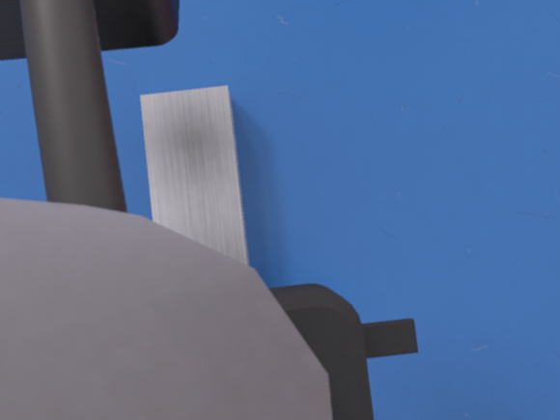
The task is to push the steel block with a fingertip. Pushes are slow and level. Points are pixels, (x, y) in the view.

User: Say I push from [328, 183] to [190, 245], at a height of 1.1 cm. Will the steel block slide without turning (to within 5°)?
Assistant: No
